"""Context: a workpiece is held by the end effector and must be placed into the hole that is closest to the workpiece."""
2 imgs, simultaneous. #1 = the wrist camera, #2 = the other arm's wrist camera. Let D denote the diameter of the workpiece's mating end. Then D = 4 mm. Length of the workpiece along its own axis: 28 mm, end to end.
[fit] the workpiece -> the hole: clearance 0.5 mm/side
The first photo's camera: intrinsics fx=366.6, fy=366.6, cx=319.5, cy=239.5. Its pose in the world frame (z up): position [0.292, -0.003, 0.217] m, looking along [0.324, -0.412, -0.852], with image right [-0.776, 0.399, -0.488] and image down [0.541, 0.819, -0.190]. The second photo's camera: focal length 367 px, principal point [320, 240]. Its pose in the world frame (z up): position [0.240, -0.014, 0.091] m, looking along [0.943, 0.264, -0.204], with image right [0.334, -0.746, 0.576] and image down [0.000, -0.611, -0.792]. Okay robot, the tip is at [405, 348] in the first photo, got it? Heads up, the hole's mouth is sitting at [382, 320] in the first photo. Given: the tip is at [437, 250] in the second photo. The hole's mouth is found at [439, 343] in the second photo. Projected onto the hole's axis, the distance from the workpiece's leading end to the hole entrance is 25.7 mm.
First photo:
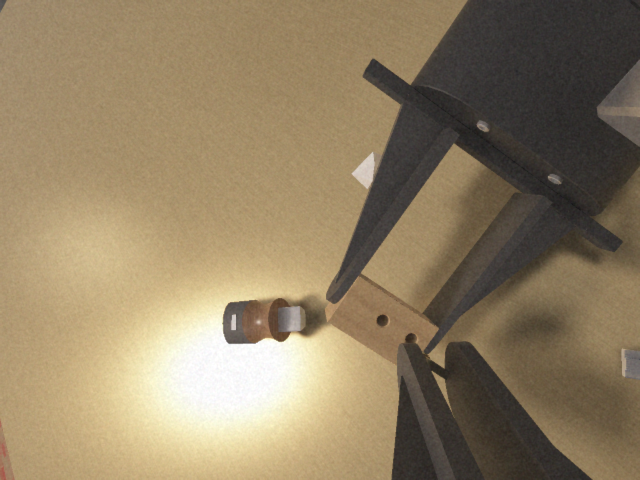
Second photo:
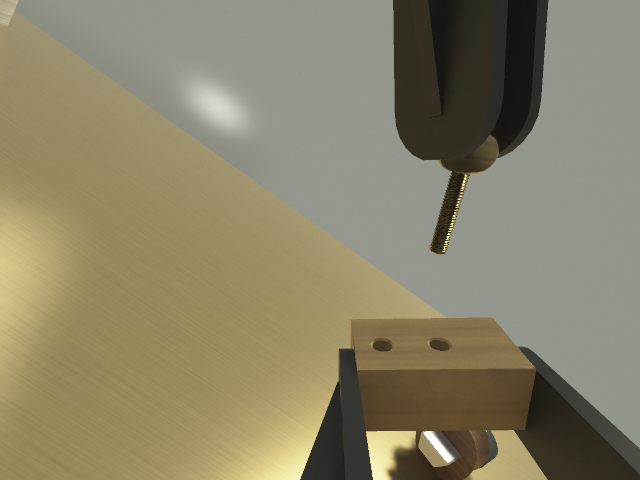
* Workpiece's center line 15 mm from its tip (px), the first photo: [419, 357]
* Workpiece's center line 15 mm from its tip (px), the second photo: [455, 191]
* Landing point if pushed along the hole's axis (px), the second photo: [429, 345]
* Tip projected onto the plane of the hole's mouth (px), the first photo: [388, 323]

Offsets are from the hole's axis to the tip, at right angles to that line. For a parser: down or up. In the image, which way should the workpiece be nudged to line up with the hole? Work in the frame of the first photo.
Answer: up

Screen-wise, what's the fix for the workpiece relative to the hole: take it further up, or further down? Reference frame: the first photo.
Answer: Take it further up on the screen.

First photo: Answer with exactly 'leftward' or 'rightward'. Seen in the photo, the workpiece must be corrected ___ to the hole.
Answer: leftward

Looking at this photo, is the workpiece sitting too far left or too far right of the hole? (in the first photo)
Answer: It's sitting too far right.

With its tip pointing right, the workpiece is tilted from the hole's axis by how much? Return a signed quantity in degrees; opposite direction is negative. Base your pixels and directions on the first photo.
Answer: 0

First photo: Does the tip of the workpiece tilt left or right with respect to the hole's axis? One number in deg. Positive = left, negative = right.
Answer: 0

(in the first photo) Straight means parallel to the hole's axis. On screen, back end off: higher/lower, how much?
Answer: Higher, 12°
